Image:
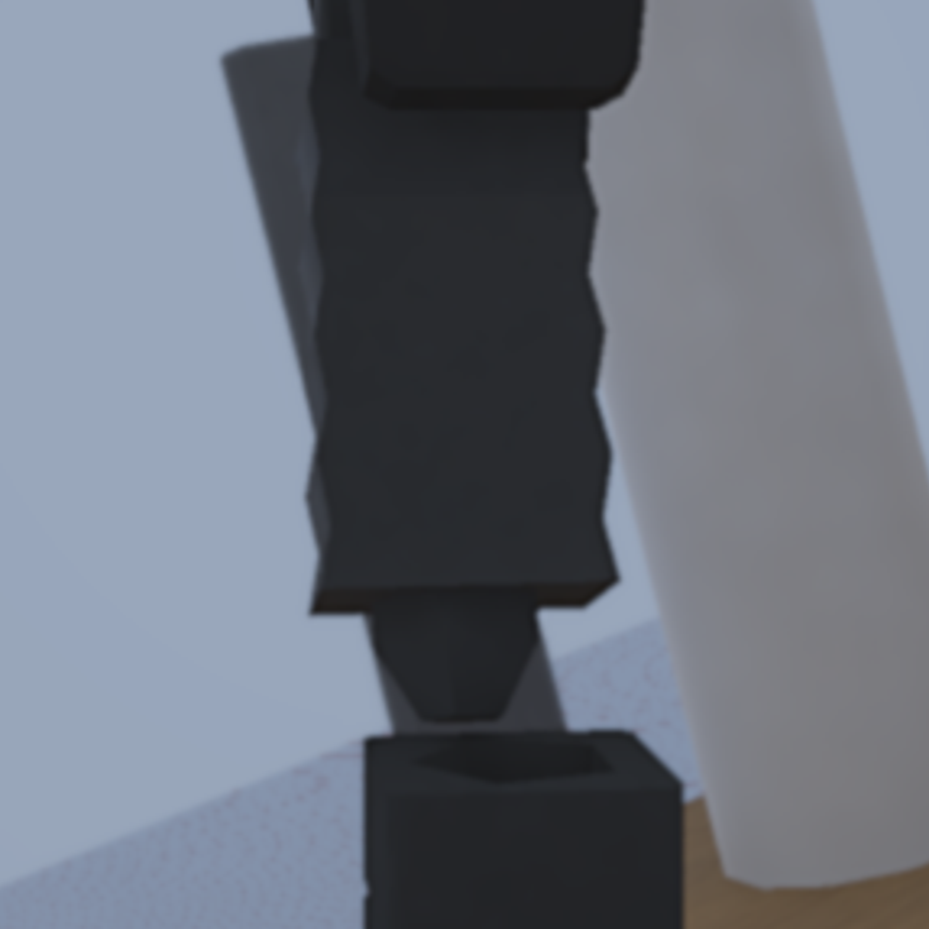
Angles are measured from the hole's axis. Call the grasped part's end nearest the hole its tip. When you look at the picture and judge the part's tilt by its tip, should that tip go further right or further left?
The tip should go further left.

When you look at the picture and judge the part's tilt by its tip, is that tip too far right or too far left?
The tip is too far right.

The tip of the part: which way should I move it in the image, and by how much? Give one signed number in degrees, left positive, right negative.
3°

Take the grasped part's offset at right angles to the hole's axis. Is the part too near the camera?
No

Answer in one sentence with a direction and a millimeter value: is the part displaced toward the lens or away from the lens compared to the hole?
It is displaced 5.7 mm away from the lens.

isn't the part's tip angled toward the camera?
yes

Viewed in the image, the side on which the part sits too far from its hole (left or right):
Left

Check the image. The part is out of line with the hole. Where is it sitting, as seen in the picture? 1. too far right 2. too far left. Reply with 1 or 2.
2

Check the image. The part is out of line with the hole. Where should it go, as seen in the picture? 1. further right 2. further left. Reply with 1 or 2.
1
